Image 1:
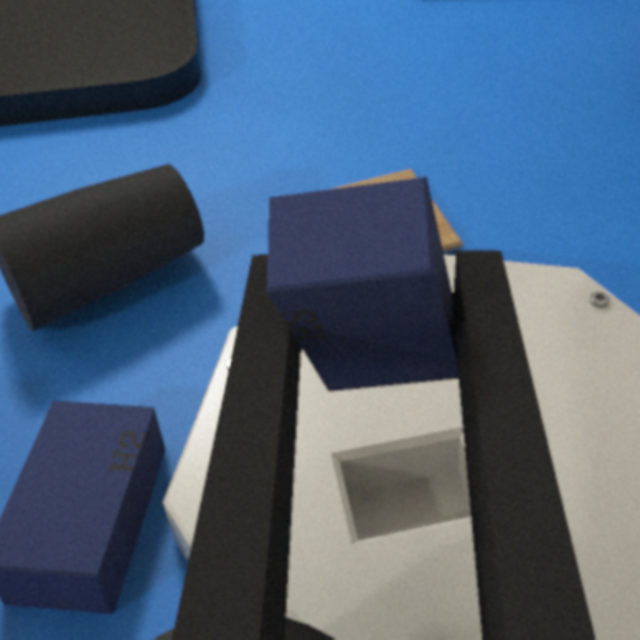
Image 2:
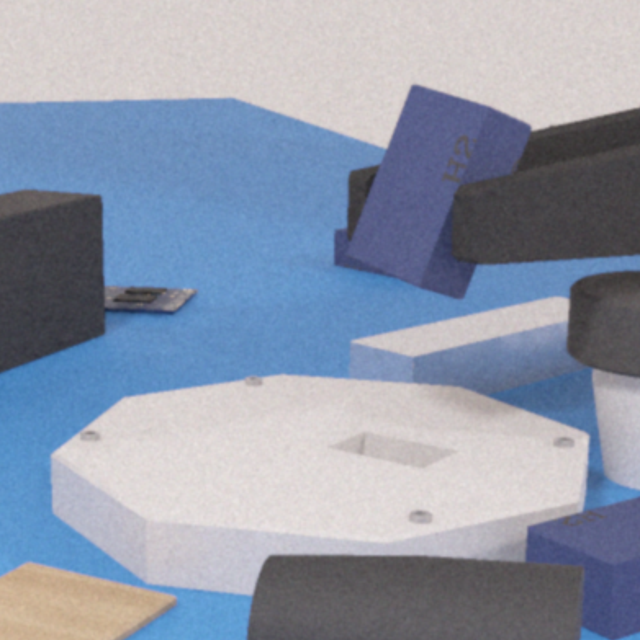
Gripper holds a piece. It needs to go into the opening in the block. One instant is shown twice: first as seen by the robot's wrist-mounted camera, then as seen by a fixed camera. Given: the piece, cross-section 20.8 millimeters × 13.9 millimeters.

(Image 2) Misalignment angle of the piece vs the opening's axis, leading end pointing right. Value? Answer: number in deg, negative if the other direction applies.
-19.6
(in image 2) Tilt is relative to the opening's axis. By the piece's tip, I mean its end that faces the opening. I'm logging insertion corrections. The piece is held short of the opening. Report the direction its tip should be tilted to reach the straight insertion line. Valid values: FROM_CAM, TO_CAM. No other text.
FROM_CAM
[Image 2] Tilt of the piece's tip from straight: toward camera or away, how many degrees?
Toward, 7.4°
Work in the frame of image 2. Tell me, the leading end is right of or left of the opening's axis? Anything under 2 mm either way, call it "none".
none
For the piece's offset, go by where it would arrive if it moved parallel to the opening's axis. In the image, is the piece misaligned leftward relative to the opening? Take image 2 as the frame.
No
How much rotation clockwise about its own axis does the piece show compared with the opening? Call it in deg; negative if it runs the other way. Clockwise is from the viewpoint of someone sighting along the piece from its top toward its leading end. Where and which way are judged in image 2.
12.4
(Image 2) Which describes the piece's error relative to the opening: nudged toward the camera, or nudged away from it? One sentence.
It's nudged toward the camera.
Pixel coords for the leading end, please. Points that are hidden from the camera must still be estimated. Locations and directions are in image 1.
(392,345)
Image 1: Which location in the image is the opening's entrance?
(411,482)
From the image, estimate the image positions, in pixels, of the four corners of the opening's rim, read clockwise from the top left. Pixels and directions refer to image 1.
(339,457), (460,433), (488,508), (357,536)
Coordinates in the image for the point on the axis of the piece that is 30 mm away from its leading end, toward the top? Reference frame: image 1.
(357,255)
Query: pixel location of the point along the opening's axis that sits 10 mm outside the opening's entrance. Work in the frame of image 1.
(412,449)
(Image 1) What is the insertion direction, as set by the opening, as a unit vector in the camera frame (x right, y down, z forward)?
[0.02, 0.75, 0.66]
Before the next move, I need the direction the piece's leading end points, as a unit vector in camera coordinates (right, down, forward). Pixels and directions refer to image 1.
[0.17, 0.49, 0.86]
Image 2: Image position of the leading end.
(403,278)
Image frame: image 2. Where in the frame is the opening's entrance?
(391,444)
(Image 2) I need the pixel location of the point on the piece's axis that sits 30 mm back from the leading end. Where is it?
(460,134)
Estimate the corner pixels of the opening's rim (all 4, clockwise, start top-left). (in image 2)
(320,443), (365,425), (462,445), (419,465)
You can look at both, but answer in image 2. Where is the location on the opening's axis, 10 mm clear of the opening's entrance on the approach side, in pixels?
(392,398)
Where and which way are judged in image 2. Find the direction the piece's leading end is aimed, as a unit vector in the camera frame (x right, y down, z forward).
[-0.34, 0.92, 0.18]
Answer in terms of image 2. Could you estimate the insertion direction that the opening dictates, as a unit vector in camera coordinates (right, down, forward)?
[0.01, 0.96, 0.26]
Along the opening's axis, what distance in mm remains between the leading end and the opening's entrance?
35.7 mm
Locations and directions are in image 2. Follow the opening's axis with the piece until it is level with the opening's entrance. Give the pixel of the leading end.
(398,450)
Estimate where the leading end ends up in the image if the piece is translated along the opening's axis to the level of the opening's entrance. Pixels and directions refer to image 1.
(392,475)
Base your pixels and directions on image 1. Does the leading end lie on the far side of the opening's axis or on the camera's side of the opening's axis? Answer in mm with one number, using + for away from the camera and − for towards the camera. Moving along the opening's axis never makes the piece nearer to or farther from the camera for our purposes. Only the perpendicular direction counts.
1.4
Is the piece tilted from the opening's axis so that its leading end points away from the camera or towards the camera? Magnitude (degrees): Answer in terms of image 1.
Away, 19.1°
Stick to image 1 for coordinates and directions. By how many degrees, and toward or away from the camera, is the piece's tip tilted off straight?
19.1 degrees, away from the camera.
